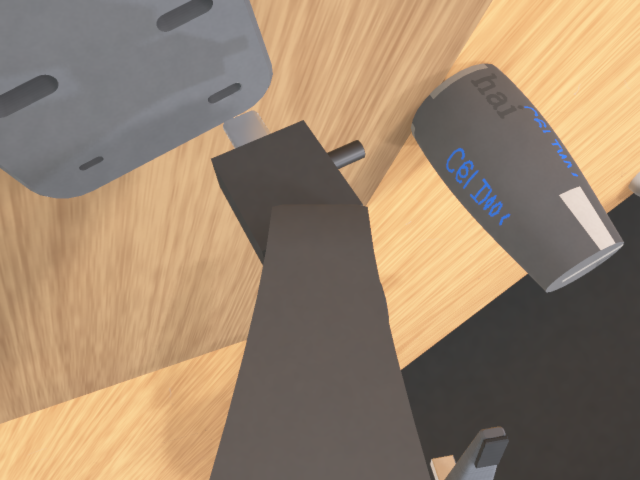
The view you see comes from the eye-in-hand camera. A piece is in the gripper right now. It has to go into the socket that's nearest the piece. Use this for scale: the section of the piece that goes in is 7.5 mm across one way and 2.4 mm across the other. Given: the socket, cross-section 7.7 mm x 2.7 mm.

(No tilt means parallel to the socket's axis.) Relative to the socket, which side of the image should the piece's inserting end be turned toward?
Right
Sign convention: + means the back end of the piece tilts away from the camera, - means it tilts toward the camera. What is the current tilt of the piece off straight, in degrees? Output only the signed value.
-4.7
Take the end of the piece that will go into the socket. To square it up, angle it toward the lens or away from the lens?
Toward the lens
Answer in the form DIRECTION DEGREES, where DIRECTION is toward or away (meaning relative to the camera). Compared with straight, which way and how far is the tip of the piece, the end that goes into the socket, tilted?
away 4.7
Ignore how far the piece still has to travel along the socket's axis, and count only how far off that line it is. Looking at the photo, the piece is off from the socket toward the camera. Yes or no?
Yes
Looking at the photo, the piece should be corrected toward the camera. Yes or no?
No
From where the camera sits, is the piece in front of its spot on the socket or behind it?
in front
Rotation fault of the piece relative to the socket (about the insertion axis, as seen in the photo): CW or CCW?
CW
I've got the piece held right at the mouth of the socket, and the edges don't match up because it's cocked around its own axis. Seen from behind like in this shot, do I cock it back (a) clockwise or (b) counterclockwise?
b
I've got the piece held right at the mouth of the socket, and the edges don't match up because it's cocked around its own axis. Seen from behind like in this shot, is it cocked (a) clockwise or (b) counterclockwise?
a
